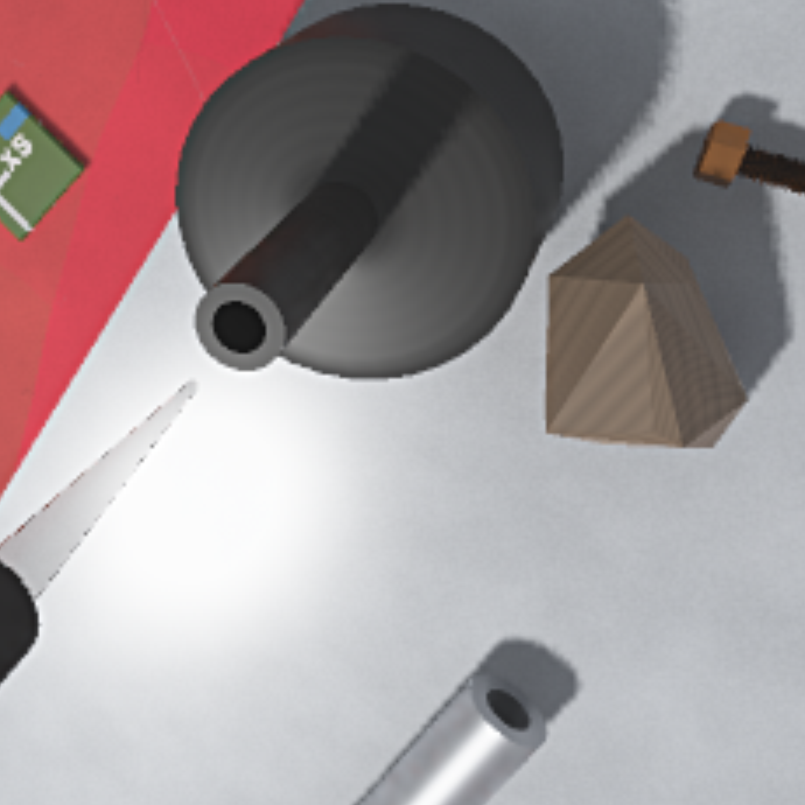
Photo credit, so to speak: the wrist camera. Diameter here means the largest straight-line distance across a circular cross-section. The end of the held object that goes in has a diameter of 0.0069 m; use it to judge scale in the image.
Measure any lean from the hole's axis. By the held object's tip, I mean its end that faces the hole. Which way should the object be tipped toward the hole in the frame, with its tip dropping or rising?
dropping
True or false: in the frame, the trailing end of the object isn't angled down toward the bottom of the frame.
False
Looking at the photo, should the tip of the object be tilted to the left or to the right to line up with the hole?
To the left.
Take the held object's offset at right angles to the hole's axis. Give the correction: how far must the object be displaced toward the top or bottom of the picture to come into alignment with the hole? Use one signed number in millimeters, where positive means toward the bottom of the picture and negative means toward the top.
-1.3 mm
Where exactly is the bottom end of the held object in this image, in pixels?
(193, 384)
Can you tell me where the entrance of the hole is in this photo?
(238, 327)
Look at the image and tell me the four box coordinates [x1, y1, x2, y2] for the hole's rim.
[212, 301, 266, 353]
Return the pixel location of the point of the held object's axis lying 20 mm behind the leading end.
(126, 456)
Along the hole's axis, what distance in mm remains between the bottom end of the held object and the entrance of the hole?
17.2 mm
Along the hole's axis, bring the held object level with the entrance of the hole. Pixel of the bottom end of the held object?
(238, 336)
